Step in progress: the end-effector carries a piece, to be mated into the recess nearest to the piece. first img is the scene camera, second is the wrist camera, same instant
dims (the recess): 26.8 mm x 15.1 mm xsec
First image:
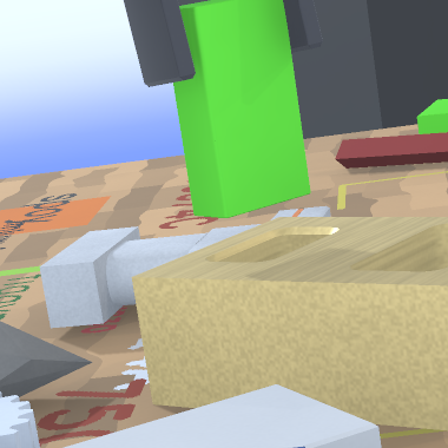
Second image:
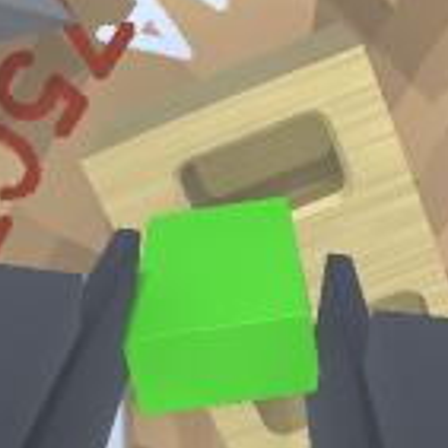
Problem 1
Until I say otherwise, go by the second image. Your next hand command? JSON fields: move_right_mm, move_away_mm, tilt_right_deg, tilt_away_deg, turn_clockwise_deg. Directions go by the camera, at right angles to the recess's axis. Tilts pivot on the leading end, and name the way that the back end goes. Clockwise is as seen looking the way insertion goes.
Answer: {"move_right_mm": 7.2, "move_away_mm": -5.7, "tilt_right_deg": 0, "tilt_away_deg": 0, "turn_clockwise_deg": -14}

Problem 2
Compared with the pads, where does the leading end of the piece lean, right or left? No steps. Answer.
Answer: Left

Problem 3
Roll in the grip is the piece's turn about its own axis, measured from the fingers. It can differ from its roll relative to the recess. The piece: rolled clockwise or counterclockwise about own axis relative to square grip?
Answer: Counterclockwise
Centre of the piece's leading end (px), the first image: (253, 204)
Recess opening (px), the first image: (273, 243)
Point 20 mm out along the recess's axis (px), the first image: (259, 149)
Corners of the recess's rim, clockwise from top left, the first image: (205, 259), (281, 228), (338, 228), (265, 260)
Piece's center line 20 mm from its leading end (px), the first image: (238, 106)
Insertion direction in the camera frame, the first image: [0.13, 0.96, 0.23]
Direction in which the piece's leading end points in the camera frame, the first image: [0.14, 0.96, 0.23]
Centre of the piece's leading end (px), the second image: (223, 237)
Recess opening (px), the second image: (263, 181)
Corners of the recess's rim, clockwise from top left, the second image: (173, 171), (320, 112), (351, 190), (208, 246)
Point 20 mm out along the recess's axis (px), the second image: (268, 223)
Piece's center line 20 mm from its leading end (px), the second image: (222, 291)
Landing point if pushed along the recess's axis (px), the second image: (223, 214)
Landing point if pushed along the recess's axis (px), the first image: (260, 254)

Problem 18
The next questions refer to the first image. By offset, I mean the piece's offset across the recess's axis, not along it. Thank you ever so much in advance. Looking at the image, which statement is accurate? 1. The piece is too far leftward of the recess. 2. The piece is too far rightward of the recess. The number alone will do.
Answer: 1

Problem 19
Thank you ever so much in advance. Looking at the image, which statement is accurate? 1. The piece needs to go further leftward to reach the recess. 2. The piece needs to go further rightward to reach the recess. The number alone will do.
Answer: 2
